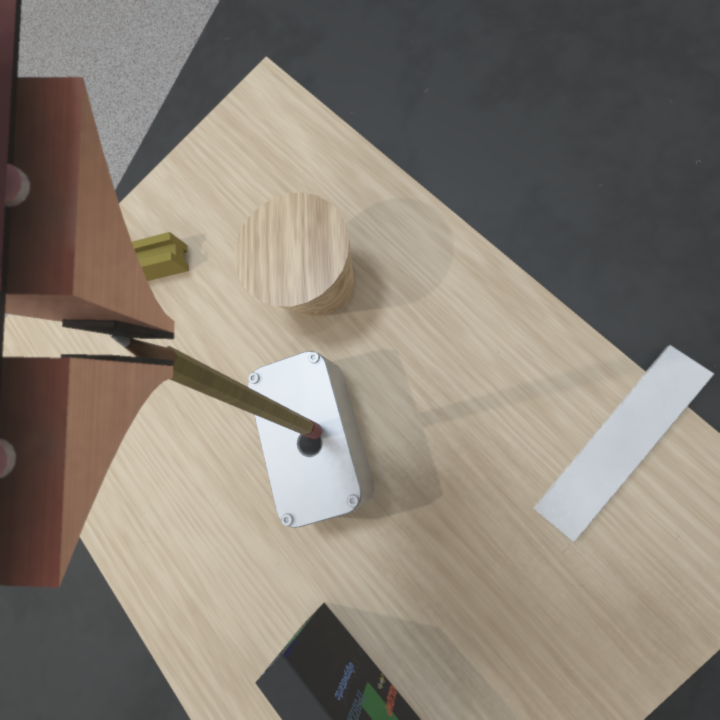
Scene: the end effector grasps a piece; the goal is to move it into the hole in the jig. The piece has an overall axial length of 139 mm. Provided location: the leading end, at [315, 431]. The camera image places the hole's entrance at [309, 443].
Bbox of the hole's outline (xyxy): [298, 431, 321, 455]
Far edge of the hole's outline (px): [298, 442]
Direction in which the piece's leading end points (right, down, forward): [0.25, 0.31, 0.92]
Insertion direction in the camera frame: [0.21, 0.18, 0.96]
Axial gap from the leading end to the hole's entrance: 3 mm
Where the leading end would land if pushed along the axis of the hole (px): [316, 431]
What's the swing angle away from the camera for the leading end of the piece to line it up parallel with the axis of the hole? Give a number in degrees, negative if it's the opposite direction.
+3
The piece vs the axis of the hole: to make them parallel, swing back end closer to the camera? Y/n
Yes
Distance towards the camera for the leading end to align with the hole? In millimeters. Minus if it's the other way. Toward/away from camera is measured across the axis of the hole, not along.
-4
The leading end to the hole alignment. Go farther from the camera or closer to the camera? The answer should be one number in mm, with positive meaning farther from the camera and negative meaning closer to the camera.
+4
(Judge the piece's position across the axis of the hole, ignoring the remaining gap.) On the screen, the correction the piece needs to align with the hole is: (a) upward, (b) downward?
(b) downward
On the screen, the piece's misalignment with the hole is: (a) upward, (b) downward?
(a) upward
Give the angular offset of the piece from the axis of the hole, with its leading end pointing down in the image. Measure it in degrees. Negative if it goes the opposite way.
+8
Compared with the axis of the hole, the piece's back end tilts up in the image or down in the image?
Up
